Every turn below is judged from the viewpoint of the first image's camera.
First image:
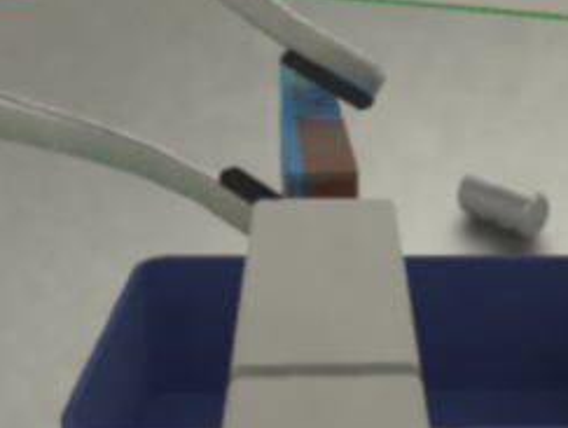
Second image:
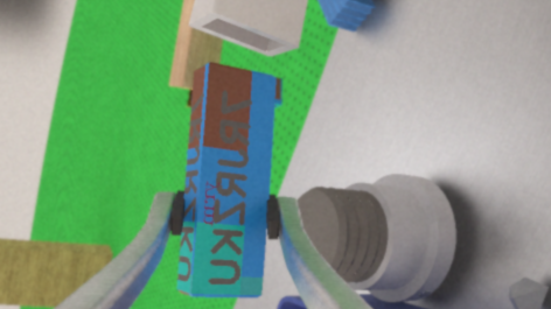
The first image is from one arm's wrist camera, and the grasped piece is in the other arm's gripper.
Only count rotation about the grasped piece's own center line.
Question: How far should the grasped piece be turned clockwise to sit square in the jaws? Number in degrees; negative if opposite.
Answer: 27
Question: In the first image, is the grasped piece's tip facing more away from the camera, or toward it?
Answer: Toward
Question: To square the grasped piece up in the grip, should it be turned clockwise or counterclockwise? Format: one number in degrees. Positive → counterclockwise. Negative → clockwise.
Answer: -27
